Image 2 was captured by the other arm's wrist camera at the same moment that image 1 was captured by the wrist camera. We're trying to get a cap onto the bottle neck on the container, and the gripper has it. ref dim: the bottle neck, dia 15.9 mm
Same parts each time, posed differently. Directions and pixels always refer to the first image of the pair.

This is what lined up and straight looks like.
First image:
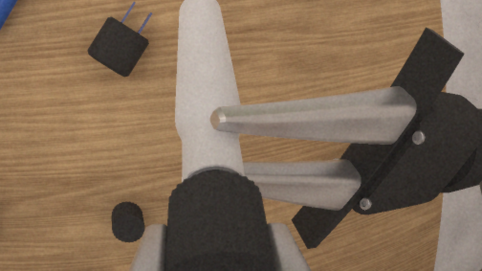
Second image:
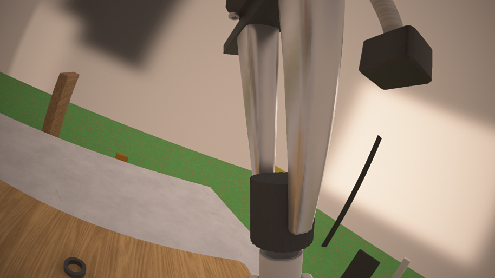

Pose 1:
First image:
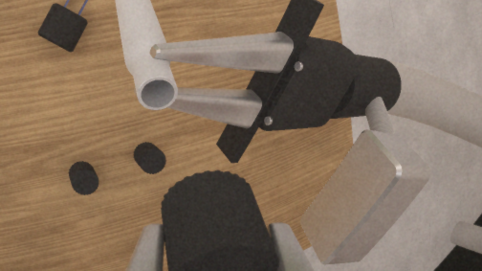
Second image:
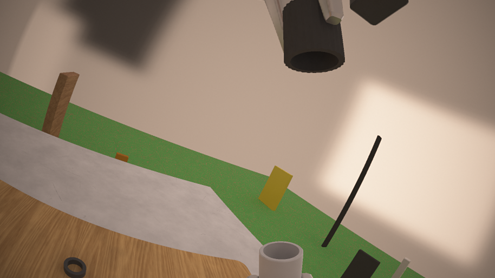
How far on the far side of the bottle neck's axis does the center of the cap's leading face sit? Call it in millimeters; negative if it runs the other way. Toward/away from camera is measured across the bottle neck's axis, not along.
-11.6
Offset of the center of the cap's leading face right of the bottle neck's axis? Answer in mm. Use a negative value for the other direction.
4.1
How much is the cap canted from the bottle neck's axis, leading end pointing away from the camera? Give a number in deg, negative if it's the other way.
4
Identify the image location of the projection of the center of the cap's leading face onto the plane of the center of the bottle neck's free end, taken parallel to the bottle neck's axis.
(160, 66)
